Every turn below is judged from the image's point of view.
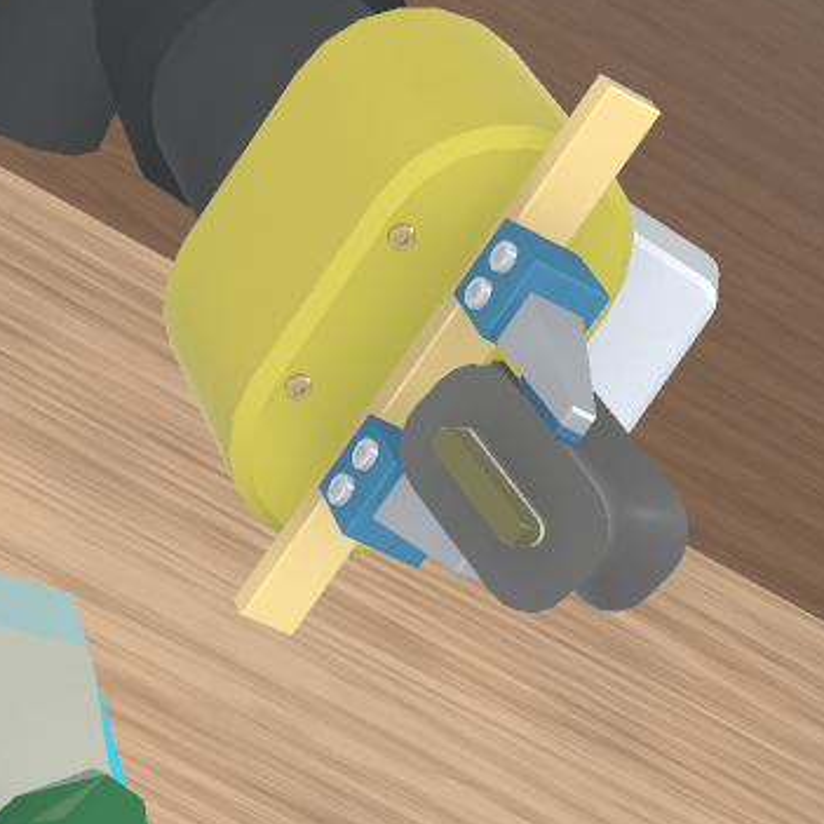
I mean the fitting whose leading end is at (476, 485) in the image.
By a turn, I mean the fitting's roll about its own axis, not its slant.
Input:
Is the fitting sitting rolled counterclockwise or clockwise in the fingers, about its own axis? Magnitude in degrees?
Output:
clockwise, 9°
